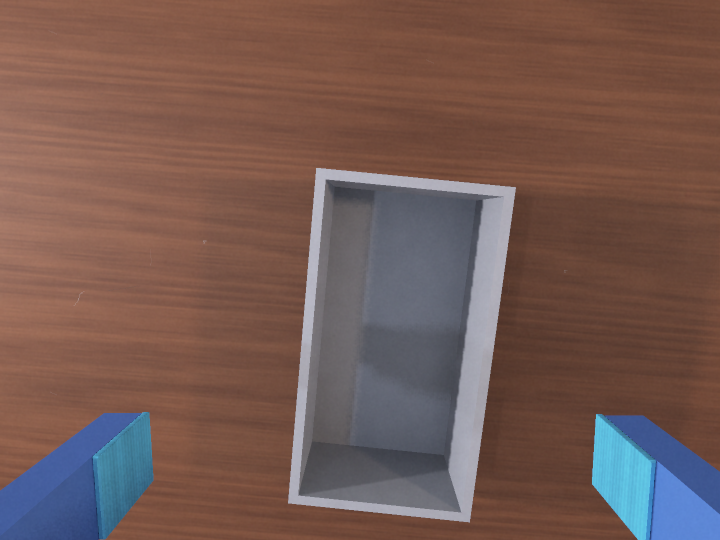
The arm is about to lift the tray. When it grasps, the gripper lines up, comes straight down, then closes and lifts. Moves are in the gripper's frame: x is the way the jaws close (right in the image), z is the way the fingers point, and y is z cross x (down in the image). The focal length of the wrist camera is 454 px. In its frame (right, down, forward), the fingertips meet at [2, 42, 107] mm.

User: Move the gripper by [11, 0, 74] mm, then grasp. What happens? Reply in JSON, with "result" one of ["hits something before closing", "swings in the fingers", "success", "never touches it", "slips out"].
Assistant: {"result": "never touches it"}

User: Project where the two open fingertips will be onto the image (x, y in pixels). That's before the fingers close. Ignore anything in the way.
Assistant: [266, 351] and [529, 352]

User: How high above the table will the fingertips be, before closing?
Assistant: 52 mm
